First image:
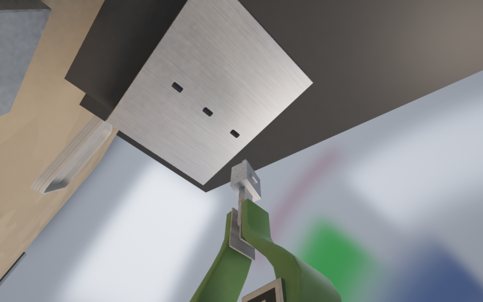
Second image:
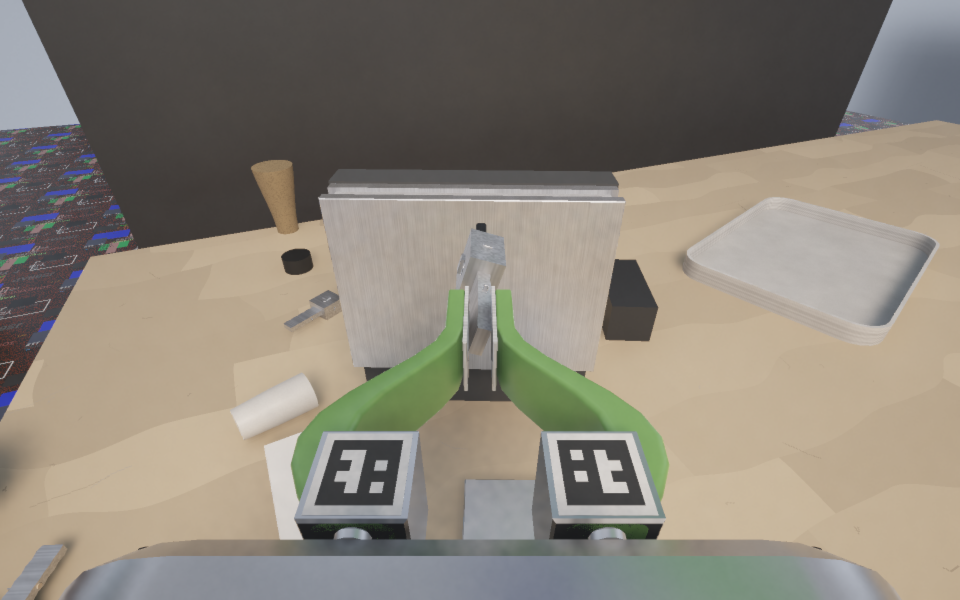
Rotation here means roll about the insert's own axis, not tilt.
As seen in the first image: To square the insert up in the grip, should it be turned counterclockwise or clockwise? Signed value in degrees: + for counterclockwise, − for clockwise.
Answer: +17
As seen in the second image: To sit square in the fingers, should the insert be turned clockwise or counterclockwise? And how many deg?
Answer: Counterclockwise, 17°
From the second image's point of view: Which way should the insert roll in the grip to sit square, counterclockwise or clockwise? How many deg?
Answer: Counterclockwise, 17°
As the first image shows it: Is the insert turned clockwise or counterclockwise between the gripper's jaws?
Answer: Clockwise
